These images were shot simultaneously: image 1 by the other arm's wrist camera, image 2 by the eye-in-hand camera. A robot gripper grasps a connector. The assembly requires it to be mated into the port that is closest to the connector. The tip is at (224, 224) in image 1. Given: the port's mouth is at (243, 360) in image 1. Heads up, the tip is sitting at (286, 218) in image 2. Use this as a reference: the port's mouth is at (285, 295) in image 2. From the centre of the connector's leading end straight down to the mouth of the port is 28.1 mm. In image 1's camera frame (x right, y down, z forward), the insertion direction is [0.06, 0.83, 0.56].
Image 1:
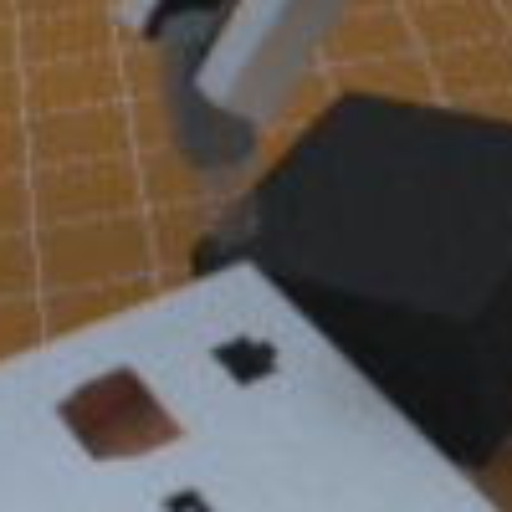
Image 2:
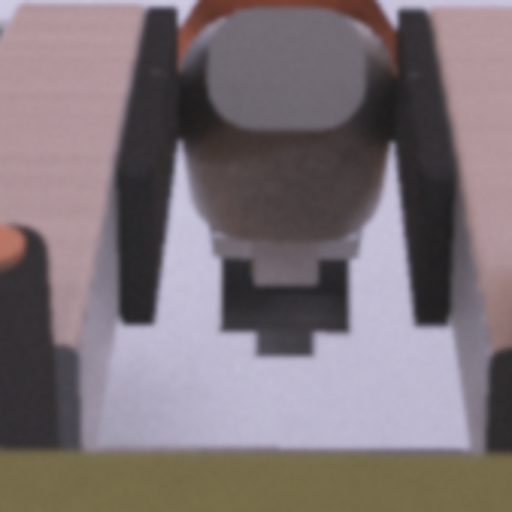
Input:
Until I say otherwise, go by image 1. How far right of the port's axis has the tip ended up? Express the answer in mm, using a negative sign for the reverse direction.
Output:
0

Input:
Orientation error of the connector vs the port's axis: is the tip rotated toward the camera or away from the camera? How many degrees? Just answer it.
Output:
away, 0.1 deg

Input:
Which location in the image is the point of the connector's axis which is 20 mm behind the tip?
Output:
(208, 119)

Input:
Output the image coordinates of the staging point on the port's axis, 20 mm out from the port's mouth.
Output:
(229, 265)

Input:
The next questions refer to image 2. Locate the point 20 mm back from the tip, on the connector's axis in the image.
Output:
(286, 145)

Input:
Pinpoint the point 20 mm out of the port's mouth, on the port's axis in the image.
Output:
(285, 241)

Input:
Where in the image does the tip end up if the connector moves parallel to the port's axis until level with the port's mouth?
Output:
(285, 297)

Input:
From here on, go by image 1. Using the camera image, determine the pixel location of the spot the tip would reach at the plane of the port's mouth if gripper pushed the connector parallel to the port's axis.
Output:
(244, 360)
